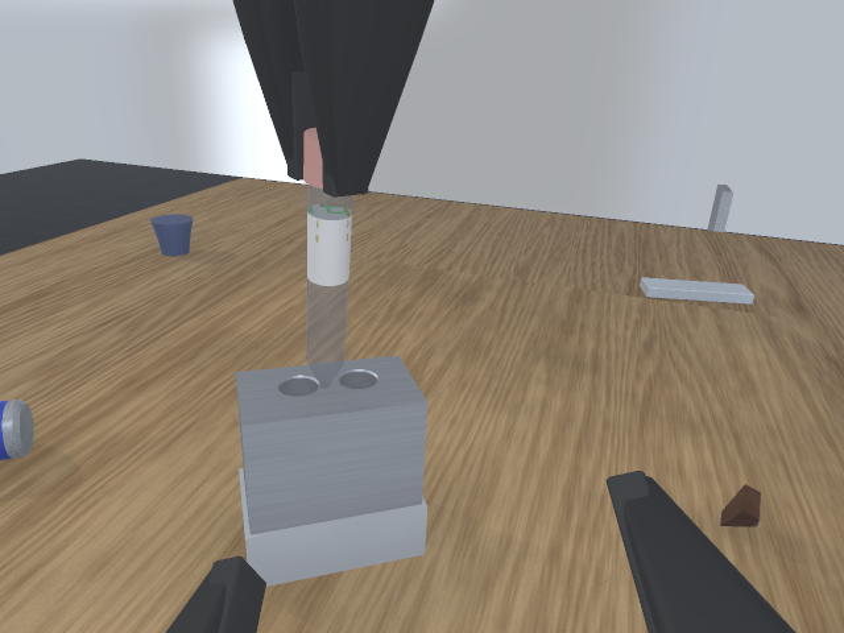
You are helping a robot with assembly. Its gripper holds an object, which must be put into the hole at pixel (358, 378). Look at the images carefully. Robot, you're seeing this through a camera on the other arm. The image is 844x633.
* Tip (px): (324, 385)
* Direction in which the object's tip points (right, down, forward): [-0.10, 0.85, 0.52]
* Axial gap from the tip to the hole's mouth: 4.2 mm
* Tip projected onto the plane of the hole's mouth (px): (325, 397)
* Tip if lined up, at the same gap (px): (358, 367)
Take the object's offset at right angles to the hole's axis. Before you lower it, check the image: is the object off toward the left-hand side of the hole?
Yes
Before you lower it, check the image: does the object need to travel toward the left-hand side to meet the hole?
No
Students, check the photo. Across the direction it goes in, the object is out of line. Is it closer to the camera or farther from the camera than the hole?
Closer
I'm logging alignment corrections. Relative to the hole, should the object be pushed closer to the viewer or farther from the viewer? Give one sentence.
It should be pushed farther from the viewer.
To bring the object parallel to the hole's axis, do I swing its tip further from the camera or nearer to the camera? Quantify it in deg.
Nearer, 8°
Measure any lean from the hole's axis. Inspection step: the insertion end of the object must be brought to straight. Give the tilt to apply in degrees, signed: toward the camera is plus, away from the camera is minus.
8°
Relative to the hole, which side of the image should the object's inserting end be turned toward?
Right
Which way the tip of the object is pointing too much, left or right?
It points too much to the left.
